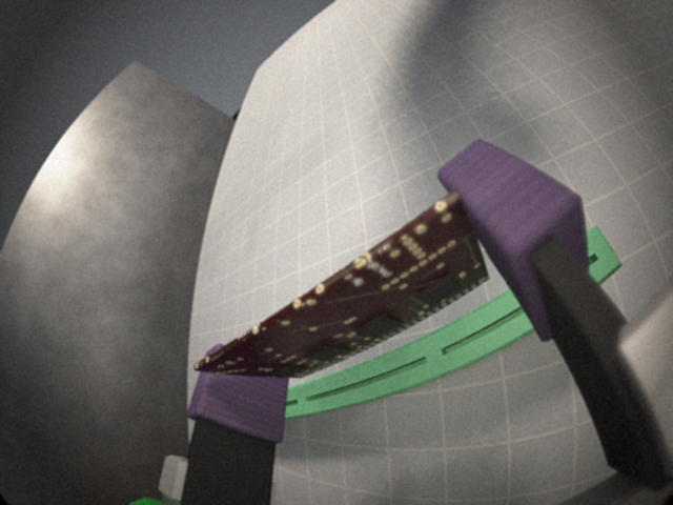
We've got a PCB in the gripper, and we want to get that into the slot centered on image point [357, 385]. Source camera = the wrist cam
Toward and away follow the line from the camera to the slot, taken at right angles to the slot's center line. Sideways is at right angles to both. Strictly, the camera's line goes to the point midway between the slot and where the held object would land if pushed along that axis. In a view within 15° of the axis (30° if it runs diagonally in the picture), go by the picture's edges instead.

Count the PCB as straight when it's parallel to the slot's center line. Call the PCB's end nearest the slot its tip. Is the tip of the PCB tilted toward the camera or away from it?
away
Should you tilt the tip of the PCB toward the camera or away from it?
toward
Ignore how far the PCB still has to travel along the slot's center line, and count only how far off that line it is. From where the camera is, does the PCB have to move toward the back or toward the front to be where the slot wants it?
back
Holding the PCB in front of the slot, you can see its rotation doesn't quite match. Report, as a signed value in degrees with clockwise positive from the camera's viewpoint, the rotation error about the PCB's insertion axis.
-3 degrees
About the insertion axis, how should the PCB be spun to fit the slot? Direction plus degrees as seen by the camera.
CW 3°
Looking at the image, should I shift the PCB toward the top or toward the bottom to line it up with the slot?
Shift it toward the bottom of the image.
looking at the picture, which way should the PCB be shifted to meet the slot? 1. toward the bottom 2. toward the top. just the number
1
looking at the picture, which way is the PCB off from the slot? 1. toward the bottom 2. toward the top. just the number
2
